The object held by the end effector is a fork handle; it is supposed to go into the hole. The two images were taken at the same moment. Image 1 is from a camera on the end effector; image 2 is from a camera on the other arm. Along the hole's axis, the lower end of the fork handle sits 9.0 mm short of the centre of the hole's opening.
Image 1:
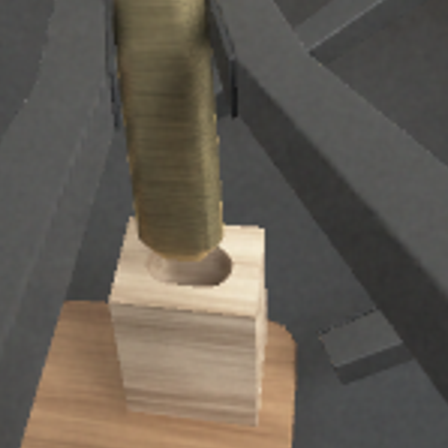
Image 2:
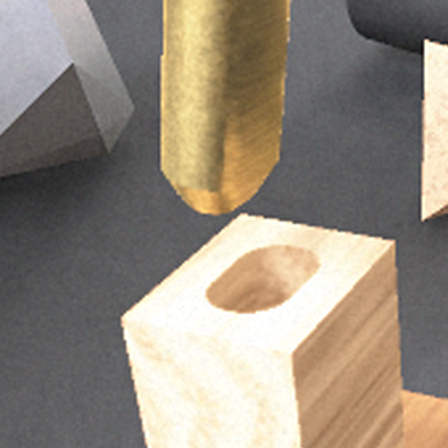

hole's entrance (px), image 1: (189, 263)
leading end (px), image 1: (182, 250)
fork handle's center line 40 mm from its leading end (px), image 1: (163, 57)
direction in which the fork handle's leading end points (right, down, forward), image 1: [0.10, 0.87, 0.48]
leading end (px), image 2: (220, 195)
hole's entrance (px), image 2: (263, 277)
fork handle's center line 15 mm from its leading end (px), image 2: (226, 59)
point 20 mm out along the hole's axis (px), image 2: (242, 101)
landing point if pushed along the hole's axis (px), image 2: (231, 271)
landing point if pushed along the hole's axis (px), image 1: (185, 282)

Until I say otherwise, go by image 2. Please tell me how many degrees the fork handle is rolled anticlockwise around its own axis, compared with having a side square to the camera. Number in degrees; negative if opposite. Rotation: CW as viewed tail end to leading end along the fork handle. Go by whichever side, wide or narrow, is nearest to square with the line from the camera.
-30.7

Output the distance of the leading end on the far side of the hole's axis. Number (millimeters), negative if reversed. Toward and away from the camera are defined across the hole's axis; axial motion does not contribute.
+2.3

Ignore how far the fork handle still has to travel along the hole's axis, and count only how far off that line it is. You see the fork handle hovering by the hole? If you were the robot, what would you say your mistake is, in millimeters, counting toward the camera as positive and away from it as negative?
-2.3 mm

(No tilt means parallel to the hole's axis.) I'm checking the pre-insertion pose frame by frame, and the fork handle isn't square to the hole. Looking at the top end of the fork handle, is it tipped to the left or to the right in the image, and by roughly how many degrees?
To the right, about 9.4°

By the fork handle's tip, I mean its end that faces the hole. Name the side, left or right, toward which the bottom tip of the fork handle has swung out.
left

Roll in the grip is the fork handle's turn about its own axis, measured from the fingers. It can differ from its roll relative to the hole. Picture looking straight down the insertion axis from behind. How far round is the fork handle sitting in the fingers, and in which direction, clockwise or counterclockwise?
17.8° clockwise

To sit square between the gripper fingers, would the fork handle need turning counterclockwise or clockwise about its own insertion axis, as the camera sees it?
Counterclockwise

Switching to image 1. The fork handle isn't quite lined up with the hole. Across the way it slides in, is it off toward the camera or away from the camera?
toward

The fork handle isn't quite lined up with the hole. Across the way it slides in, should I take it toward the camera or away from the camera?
away
